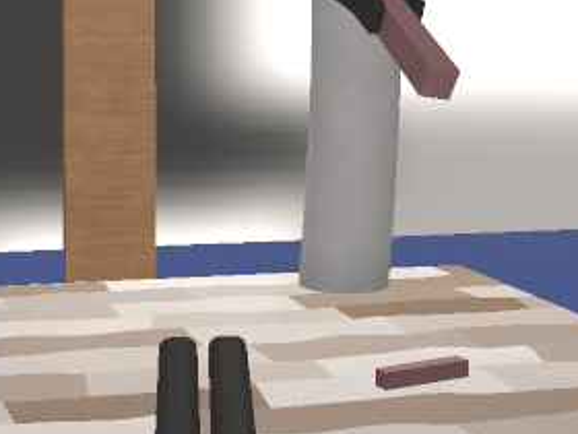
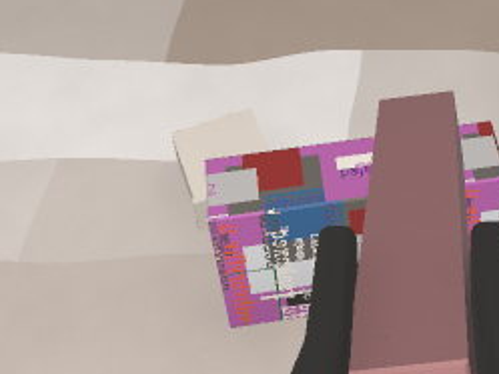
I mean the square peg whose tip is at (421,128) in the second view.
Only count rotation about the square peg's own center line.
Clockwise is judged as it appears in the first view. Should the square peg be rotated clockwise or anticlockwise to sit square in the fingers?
anticlockwise
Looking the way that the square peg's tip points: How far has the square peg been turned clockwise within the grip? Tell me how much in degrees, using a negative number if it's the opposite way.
-6
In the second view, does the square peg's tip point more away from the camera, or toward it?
away
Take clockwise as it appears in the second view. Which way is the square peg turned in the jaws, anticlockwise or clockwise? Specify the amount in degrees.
anticlockwise, 6°
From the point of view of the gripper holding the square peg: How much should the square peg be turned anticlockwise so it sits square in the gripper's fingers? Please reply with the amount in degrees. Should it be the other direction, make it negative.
-6
